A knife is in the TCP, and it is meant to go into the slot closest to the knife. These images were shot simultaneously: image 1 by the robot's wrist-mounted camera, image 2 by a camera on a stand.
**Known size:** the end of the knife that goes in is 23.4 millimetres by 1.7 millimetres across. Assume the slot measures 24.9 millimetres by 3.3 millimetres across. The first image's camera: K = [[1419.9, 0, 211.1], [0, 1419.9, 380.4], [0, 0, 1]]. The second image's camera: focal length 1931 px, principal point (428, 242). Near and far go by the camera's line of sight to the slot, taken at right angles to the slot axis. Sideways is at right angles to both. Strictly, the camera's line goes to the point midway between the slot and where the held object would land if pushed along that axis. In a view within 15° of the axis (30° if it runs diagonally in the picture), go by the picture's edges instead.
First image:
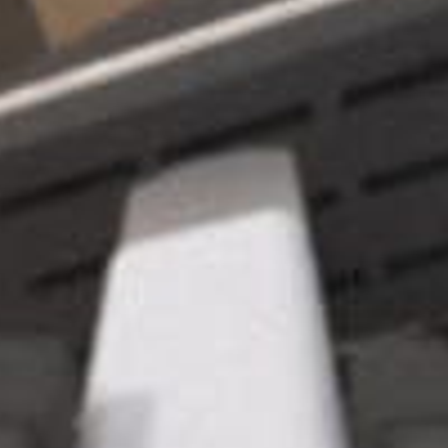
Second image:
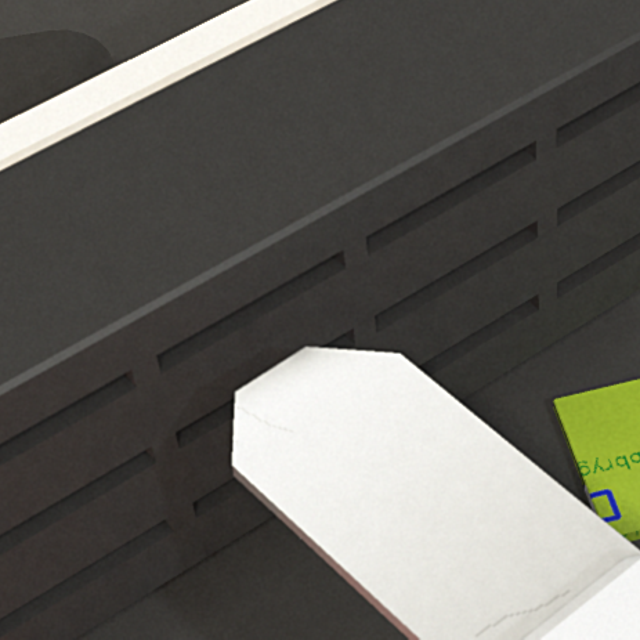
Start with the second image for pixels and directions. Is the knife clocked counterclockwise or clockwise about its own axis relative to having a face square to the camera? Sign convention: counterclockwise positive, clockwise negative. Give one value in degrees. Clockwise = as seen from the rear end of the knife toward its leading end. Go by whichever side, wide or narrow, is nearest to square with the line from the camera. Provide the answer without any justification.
-28

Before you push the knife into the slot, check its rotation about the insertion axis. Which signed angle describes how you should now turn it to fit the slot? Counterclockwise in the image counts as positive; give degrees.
+5°

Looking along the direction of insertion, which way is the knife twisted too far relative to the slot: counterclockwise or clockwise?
clockwise

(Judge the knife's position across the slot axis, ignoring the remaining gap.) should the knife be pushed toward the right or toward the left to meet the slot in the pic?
toward the right

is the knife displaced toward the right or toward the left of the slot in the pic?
toward the left
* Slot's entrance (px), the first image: (234, 135)
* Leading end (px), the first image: (211, 161)
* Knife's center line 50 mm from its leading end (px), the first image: (211, 280)
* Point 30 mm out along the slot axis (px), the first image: (214, 200)
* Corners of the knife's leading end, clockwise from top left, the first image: (178, 167), (243, 150), (244, 156), (179, 172)
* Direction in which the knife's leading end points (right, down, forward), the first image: [0.00, -0.41, 0.91]
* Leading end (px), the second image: (271, 371)
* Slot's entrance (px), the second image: (253, 310)
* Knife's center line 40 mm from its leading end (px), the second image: (528, 596)
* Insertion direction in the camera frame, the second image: [-0.59, -0.57, 0.57]
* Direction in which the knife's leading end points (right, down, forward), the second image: [-0.68, -0.52, 0.52]
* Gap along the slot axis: 8 mm
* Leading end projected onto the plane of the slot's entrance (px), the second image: (231, 327)
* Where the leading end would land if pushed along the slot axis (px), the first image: (217, 145)
